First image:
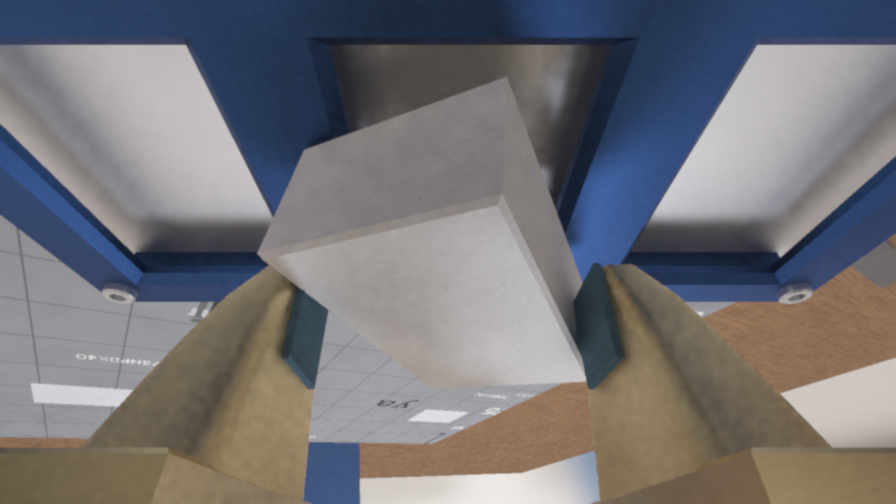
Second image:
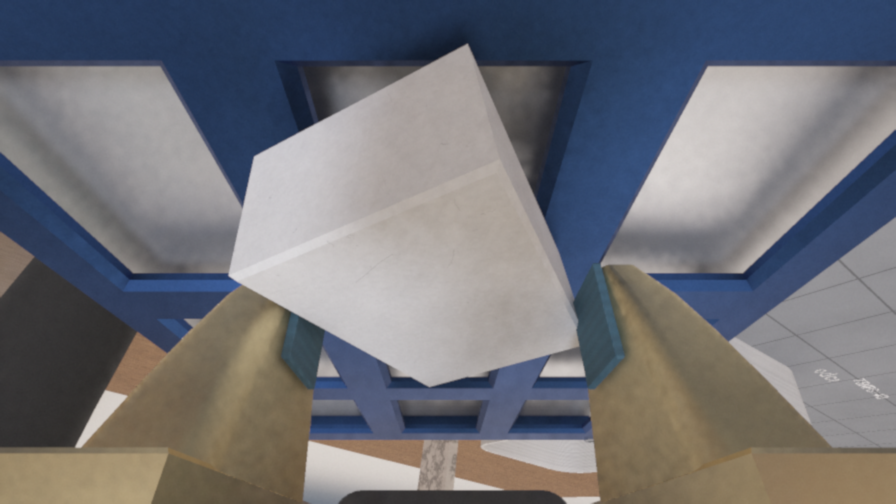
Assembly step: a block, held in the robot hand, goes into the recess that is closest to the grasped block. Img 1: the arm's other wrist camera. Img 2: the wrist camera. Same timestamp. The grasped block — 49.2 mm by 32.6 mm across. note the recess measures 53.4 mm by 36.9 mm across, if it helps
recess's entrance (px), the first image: (463, 199)
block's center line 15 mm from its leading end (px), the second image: (445, 283)
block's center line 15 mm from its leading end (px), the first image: (456, 295)
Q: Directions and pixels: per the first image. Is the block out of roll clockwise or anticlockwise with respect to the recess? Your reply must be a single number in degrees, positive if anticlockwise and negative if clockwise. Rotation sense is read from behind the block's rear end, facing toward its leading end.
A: 25.5
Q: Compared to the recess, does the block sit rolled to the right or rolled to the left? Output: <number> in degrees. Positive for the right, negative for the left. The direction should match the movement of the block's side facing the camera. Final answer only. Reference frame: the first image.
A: -25.5
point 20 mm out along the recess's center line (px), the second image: (435, 306)
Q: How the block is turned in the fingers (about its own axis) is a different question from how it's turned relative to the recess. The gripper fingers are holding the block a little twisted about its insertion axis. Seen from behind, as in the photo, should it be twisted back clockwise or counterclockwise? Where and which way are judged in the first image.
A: Clockwise
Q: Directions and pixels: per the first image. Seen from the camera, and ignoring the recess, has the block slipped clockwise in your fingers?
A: No
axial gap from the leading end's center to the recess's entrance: 3 mm
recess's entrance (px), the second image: (436, 211)
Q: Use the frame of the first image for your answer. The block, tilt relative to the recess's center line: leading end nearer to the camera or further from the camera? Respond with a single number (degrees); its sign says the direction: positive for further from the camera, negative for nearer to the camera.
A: 0.5
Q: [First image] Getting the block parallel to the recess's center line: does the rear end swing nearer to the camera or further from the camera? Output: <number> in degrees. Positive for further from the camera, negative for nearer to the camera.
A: 0.5
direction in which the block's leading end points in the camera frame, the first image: [0.11, -0.81, 0.57]
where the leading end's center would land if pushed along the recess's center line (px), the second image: (435, 198)
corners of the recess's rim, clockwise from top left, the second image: (294, 75), (573, 75), (515, 286), (359, 286)
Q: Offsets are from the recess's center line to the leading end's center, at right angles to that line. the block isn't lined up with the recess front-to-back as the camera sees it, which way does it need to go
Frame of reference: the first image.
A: forward, toward the camera
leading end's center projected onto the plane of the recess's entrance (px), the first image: (463, 212)
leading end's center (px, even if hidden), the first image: (463, 224)
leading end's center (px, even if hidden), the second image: (435, 210)
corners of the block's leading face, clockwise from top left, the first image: (311, 149), (503, 80), (578, 280), (443, 300)
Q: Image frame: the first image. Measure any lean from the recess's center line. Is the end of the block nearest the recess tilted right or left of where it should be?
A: right
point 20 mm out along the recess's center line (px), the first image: (467, 296)
